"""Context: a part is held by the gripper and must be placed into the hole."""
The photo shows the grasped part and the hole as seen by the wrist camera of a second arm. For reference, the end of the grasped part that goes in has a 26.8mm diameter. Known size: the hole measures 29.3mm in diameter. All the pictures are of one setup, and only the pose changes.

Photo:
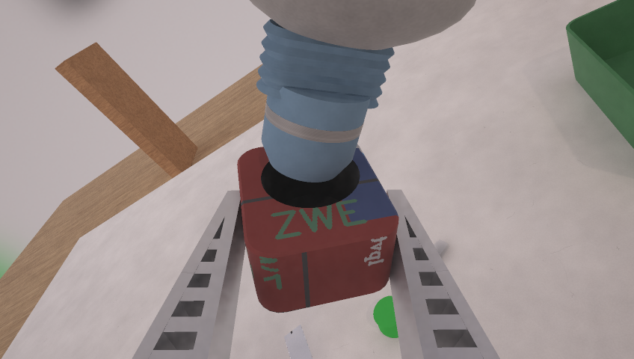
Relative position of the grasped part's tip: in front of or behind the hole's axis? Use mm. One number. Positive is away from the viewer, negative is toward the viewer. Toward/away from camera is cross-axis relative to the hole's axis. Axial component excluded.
2.0
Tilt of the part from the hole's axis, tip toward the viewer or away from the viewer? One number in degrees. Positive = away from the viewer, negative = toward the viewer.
-6
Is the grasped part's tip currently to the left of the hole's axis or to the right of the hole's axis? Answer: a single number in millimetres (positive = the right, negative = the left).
-1.6
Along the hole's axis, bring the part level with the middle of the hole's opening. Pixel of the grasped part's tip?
(304, 169)

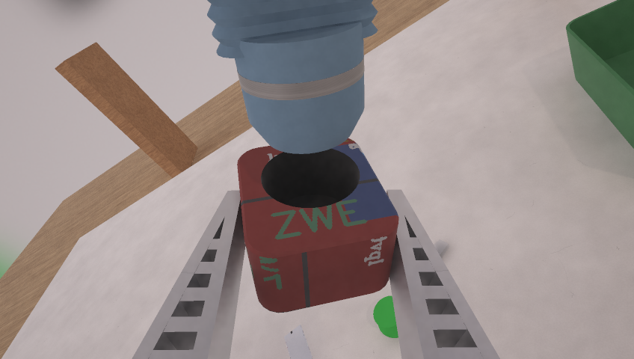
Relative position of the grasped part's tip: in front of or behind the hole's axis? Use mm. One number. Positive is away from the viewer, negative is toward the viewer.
-9.2
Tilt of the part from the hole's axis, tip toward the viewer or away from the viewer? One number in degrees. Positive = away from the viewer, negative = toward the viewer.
-3
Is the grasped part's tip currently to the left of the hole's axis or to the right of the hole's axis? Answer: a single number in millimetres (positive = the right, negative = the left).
0.1
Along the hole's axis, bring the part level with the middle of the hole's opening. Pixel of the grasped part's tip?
(311, 194)

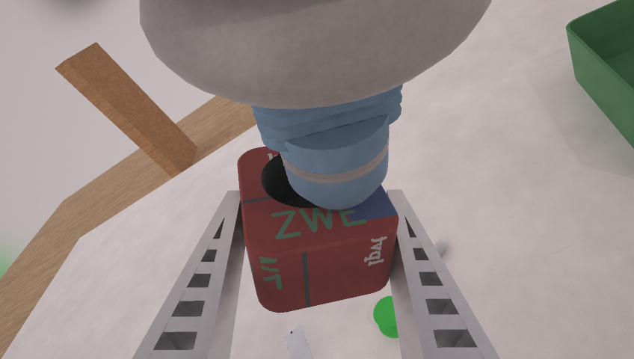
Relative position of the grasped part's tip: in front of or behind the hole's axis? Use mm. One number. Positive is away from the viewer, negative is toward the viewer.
-6.4
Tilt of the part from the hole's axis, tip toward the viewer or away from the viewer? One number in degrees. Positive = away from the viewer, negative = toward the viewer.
9
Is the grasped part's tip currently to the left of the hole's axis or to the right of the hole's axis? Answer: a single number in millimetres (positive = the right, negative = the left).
8.0
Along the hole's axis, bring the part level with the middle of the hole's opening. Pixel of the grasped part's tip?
(338, 187)

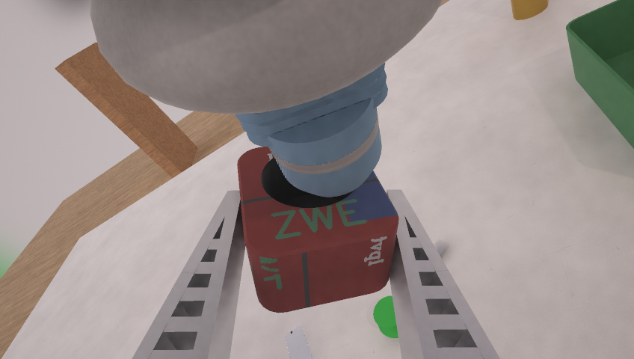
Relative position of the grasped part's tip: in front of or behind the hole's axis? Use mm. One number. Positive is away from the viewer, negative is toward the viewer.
-5.4
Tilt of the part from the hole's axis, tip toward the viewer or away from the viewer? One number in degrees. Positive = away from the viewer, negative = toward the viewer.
14
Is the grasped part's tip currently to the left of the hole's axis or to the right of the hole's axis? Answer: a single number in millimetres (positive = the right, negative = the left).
6.7
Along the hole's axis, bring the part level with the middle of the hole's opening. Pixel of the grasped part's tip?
(333, 185)

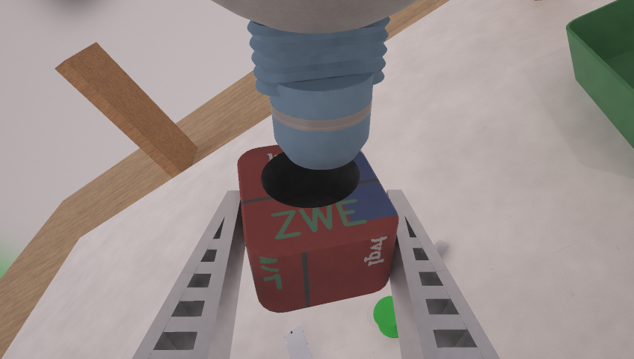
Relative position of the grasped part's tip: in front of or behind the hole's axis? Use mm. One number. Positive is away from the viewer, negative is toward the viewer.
3.8
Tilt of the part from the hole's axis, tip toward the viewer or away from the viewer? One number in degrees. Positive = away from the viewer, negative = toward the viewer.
0
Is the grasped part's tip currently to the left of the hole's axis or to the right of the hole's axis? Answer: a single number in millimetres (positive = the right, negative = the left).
3.6
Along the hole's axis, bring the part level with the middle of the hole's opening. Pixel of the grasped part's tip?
(322, 165)

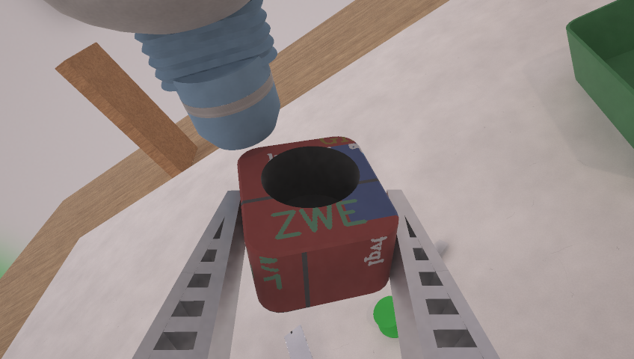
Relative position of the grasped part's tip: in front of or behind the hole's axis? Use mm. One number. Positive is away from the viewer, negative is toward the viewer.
18.5
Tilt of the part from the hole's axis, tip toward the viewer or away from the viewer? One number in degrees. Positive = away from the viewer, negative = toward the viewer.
3
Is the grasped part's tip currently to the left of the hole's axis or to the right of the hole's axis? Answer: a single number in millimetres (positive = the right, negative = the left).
-18.5
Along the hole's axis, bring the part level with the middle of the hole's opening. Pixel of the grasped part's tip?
(247, 146)

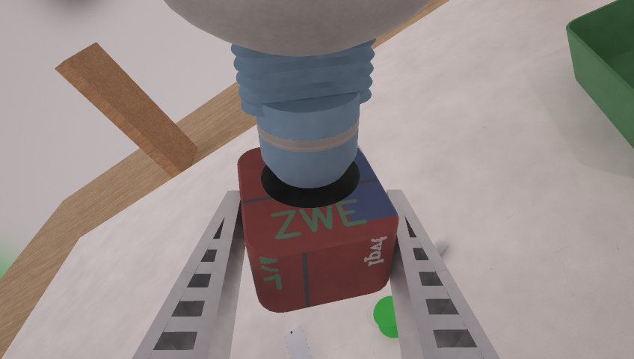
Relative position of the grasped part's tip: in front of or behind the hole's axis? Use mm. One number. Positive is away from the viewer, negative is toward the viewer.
0.0
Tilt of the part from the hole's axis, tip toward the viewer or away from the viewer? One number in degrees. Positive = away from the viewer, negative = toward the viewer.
0
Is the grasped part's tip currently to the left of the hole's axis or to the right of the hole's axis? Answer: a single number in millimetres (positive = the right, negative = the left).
0.0
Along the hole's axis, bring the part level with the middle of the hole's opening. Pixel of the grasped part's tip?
(310, 173)

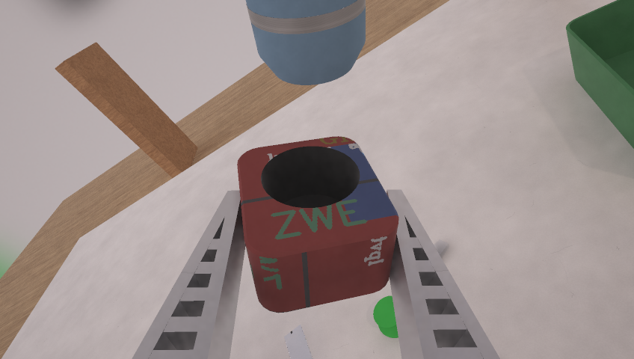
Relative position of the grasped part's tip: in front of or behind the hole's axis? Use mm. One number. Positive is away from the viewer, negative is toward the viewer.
7.7
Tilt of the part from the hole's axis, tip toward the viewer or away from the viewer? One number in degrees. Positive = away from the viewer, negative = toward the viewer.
6
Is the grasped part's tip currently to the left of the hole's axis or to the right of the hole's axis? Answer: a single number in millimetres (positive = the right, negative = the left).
2.1
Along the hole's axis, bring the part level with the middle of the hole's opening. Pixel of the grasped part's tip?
(316, 158)
